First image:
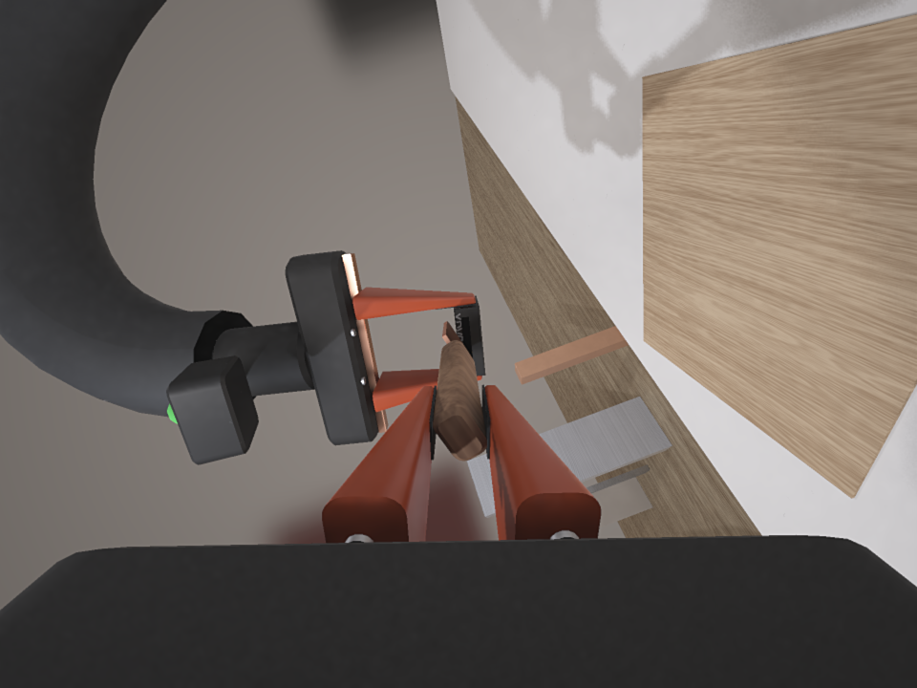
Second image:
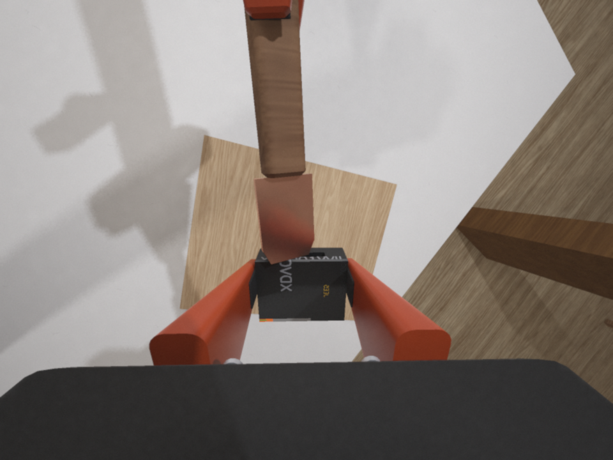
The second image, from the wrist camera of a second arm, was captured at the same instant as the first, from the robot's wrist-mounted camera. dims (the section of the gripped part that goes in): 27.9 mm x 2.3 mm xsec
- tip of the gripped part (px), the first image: (457, 336)

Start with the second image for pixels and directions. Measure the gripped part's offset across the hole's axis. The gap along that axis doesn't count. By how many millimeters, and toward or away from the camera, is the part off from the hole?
6 mm toward the camera.
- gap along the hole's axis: 1 mm

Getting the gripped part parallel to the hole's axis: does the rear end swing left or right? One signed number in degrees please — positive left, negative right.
-3

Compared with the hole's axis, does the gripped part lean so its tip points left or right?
right
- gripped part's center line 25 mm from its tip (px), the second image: (286, 211)
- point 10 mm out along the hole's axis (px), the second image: (295, 237)
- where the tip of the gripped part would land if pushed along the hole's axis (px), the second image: (290, 259)
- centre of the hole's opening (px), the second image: (296, 254)
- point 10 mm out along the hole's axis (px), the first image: (467, 344)
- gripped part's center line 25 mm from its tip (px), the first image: (457, 348)
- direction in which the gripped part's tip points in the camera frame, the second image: [0.04, 0.95, 0.32]
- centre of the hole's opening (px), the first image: (467, 339)
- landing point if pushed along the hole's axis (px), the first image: (457, 336)
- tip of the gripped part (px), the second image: (290, 258)
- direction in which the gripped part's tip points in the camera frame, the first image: [-0.01, -0.28, 0.96]

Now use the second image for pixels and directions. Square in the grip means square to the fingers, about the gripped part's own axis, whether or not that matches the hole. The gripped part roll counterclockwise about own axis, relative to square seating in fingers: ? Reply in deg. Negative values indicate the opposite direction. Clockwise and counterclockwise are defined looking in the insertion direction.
31

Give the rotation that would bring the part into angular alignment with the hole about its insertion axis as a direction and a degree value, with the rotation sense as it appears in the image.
clockwise 26 deg

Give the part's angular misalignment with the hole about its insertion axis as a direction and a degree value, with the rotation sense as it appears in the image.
anticlockwise 26 deg
